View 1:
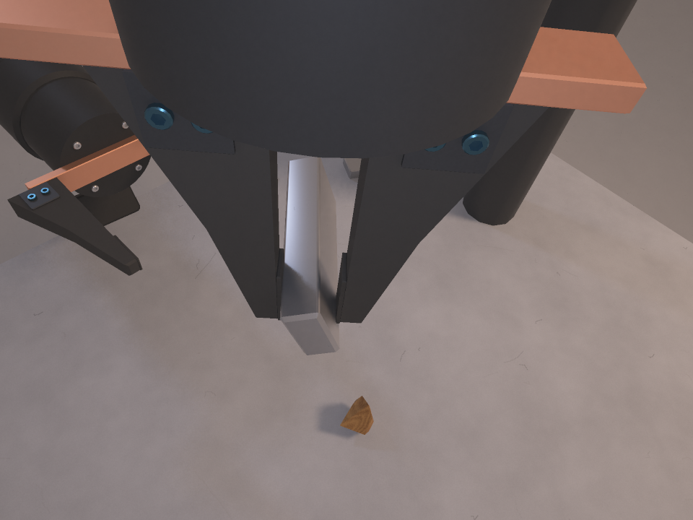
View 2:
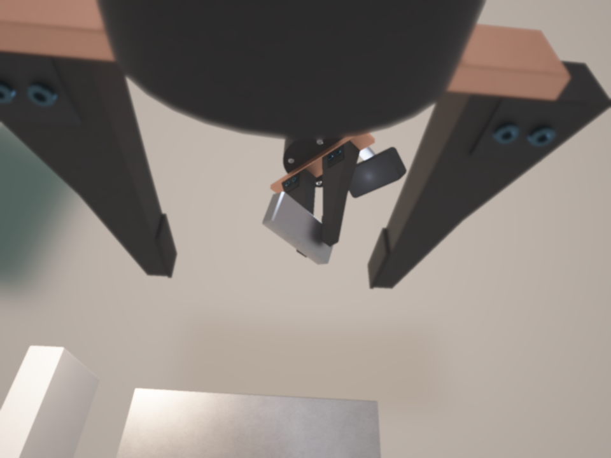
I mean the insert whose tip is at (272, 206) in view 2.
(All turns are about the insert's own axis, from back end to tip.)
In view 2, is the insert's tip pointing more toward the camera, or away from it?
Toward
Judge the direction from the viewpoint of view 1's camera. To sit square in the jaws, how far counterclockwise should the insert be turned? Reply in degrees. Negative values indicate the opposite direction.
-17
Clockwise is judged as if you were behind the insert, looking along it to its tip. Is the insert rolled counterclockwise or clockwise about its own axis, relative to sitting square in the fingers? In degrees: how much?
Counterclockwise, 17 degrees
